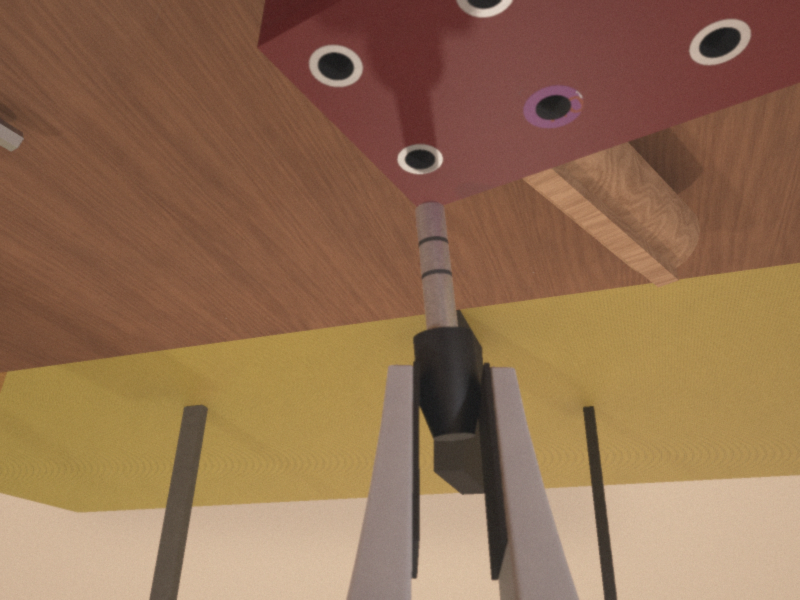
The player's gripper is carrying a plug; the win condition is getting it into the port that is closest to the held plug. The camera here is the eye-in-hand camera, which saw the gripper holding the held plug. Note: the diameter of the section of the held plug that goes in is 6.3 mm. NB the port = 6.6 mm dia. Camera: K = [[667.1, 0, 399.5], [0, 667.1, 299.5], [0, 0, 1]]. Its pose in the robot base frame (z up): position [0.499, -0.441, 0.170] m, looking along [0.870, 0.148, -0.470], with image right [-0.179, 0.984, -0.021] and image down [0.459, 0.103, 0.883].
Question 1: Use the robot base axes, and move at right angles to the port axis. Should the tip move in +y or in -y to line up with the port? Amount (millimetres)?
3.6 mm -y

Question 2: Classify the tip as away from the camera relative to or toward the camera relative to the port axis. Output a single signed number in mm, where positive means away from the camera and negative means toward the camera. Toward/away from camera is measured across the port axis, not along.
7.8

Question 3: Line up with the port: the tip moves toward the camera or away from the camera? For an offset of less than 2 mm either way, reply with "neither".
Toward

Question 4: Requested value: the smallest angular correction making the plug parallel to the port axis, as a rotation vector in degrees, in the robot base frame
[7, -5, 0]

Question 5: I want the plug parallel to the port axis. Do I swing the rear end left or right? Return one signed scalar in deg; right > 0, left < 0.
-5

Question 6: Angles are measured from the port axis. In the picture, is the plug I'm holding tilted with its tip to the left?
Yes

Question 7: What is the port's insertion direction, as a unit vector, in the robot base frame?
[0.00, 0.00, -1.00]

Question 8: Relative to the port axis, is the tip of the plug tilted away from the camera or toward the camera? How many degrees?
7° toward

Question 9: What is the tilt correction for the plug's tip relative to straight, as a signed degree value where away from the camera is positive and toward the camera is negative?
+7°

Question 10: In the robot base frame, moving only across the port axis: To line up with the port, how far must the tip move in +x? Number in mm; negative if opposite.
-7.2

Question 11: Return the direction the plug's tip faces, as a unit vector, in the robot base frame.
[-0.09, -0.12, -0.99]
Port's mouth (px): (420, 159)
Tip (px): (429, 205)
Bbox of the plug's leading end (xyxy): [419, 200, 439, 210]
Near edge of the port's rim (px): (420, 149)
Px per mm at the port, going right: 4.7
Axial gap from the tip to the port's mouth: 6.3 mm
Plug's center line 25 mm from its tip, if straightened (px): (429, 307)
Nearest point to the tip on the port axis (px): (419, 183)
